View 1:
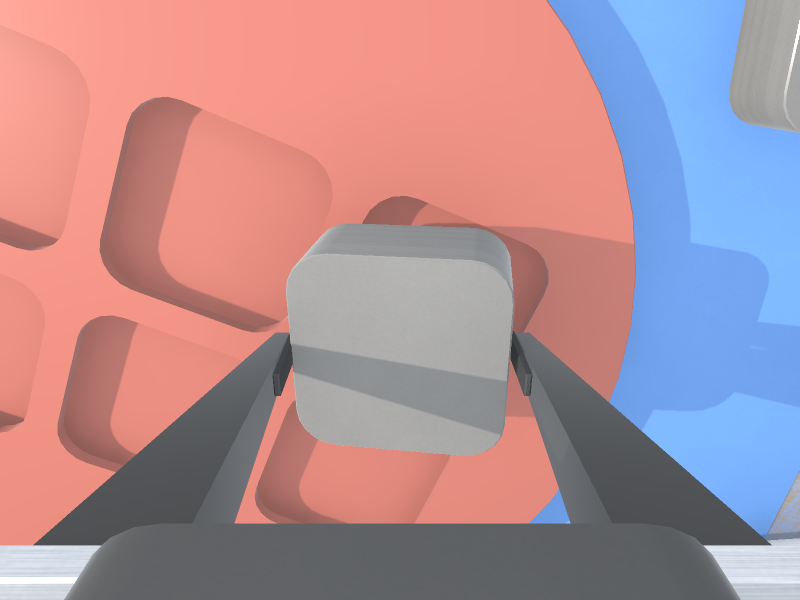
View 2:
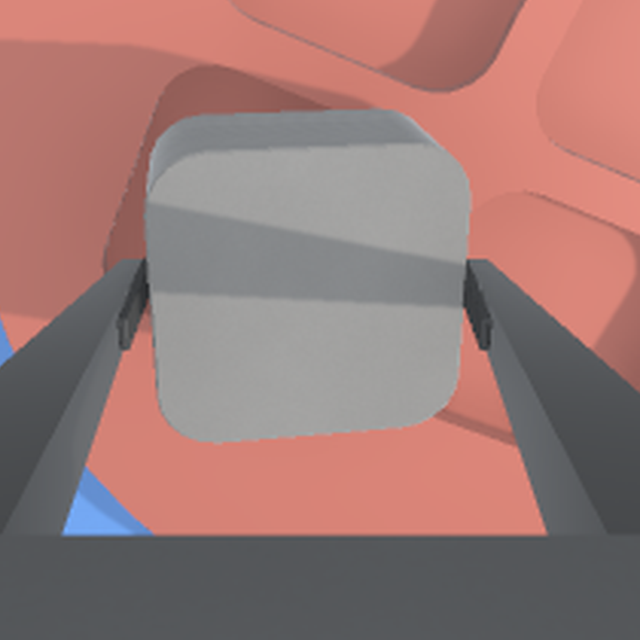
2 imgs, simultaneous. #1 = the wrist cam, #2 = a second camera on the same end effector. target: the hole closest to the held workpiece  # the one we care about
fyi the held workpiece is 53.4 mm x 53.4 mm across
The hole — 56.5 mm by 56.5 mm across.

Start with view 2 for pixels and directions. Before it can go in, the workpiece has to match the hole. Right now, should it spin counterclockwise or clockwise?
clockwise

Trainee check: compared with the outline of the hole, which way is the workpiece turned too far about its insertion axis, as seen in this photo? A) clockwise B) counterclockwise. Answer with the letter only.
B

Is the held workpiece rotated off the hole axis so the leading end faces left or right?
Left

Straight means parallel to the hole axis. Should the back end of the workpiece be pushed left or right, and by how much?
Left, 8°

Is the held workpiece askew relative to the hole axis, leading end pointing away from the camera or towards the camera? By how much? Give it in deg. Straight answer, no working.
Away, 2 degrees
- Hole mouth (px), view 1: [432, 308]
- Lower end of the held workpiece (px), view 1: [410, 316]
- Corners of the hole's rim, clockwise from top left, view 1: [378, 182], [563, 259], [477, 415], [309, 354]
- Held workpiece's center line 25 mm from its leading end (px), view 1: [397, 360]
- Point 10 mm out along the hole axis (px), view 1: [433, 322]
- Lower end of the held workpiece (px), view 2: [292, 244]
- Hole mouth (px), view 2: [261, 227]
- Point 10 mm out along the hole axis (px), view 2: [259, 246]
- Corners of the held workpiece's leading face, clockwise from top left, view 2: [145, 116], [431, 106], [419, 355], [163, 373]
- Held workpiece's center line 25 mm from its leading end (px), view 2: [311, 300]
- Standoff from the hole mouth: 7.5 mm
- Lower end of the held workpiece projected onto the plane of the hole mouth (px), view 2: [293, 229]
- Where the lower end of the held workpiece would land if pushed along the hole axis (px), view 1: [410, 306]

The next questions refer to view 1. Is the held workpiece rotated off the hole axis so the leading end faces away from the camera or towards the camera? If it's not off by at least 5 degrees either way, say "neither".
neither
